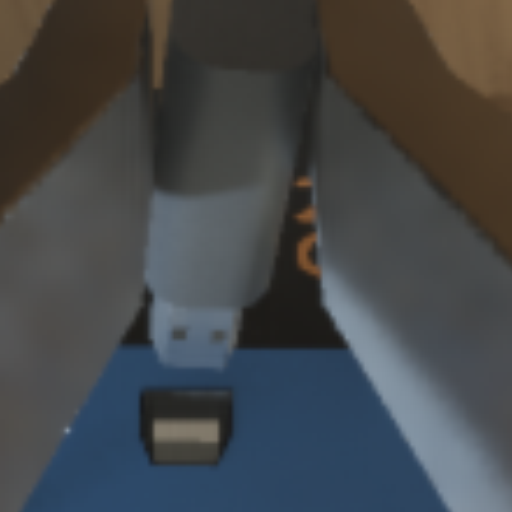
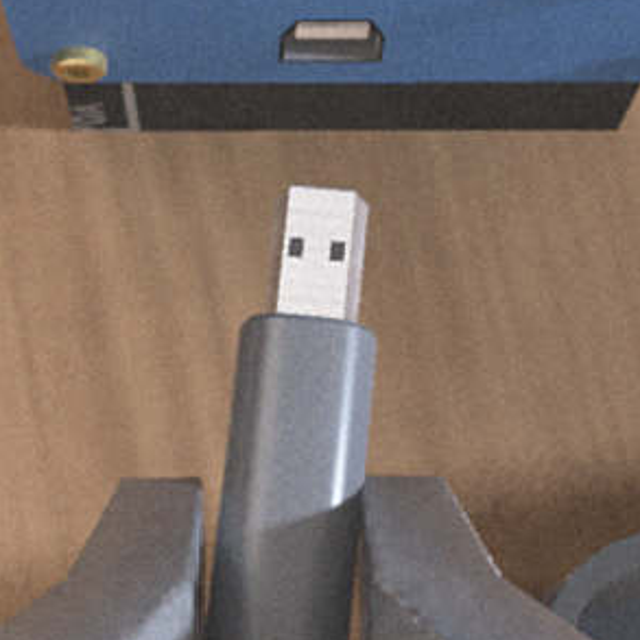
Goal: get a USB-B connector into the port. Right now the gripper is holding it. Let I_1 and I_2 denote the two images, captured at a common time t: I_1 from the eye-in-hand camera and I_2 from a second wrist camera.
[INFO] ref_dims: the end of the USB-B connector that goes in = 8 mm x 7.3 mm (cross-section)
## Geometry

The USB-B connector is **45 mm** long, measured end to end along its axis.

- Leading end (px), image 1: (193, 334)
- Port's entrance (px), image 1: (185, 426)
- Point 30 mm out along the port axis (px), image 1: (178, 246)
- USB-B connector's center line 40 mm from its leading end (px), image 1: (239, 57)
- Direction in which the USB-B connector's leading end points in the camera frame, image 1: [-0.10, 0.73, 0.68]
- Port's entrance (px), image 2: (332, 41)
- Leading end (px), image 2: (322, 202)
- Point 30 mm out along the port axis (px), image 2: (337, 365)
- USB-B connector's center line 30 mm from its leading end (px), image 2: (287, 538)
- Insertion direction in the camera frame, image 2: [0.00, -0.97, 0.25]
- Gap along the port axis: 1.5 cm
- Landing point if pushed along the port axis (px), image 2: (320, 45)
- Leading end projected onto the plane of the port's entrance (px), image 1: (196, 419)
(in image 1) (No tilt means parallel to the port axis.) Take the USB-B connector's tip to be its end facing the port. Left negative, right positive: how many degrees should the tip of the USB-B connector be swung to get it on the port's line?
6°
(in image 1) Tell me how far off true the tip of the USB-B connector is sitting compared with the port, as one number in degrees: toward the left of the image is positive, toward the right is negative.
6°
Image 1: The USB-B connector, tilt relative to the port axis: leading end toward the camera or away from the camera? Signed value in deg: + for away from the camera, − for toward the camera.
+1
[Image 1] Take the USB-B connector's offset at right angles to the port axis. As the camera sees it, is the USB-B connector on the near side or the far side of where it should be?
the far side
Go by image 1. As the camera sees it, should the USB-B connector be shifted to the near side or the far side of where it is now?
the near side
